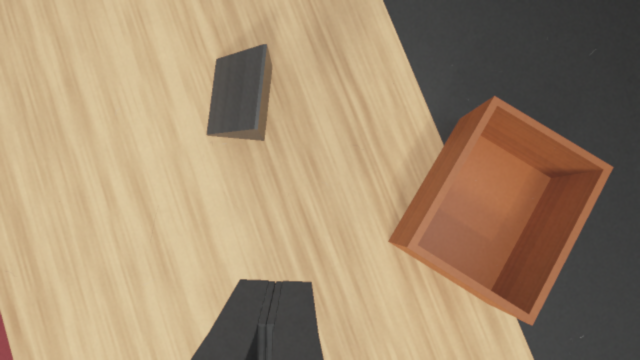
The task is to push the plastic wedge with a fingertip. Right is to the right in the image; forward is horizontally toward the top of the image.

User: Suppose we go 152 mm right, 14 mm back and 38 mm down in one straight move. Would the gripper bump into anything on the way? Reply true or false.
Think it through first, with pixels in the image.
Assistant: Path of the gripper's tip: [275, 307] to [621, 314]
Height above the table: 103 mm to 66 mm
Nothing is in the way.
Answer: false
